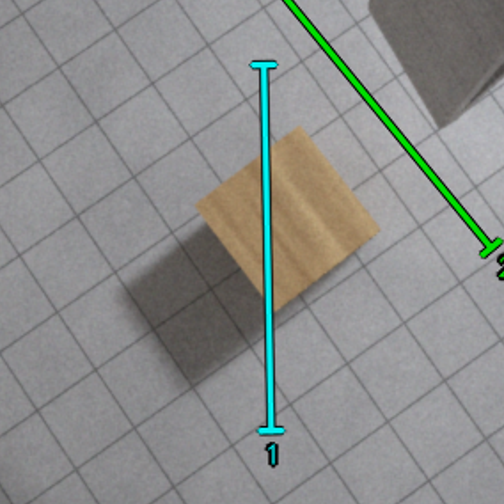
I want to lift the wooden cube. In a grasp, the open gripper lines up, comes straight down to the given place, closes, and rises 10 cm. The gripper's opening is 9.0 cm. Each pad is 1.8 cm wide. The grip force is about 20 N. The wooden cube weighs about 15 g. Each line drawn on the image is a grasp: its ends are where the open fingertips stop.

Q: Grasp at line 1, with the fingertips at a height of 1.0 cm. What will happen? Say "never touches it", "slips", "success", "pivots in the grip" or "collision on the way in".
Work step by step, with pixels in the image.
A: Open fingertips: (263, 64) and (271, 430)
Way in: clear.
The fingers overlap it by 2.0 cm from their tips.
Width at the pads: 3.3 cm
Once gripped, the pads press on it about 10° from head-on.
Weight: about 15 g
Center of mass: (290, 222), 0.6 cm horizontally from the middle of where it's gripped
The pads can hold that.
Answer: success
